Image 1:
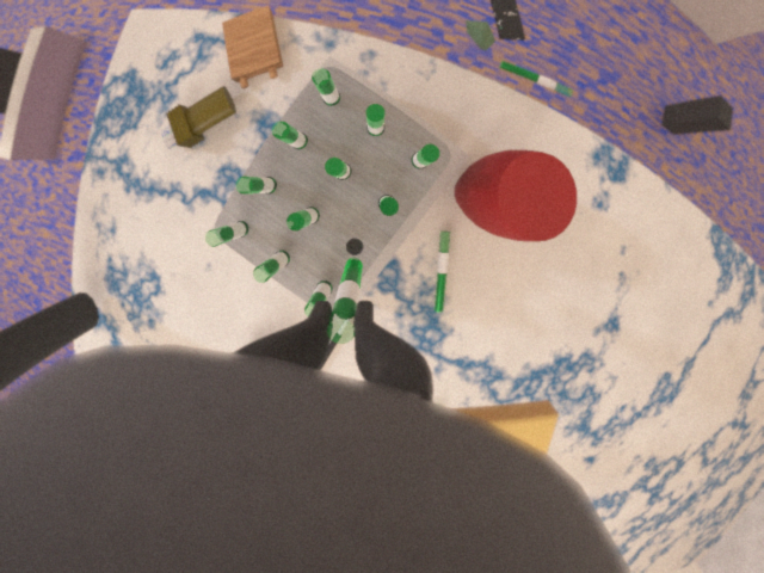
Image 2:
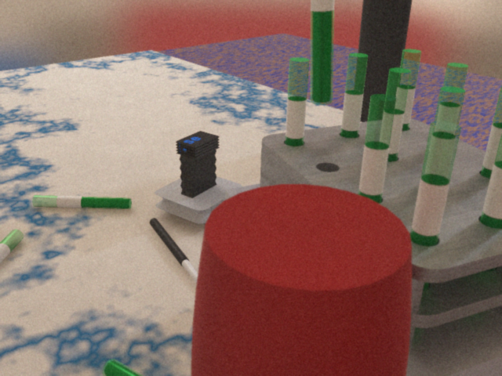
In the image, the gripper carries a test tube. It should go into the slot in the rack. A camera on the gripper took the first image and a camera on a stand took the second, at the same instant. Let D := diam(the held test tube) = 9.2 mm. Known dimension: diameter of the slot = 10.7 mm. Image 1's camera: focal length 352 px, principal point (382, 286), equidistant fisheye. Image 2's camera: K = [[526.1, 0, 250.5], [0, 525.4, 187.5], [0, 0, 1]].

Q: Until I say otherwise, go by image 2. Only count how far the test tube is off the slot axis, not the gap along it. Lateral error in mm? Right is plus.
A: -5.3 mm
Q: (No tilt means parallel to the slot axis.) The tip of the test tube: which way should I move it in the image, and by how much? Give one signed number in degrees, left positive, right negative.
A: 4.1°
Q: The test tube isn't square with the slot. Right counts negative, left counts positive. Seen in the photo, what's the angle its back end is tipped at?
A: 4.1°
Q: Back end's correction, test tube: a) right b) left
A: a
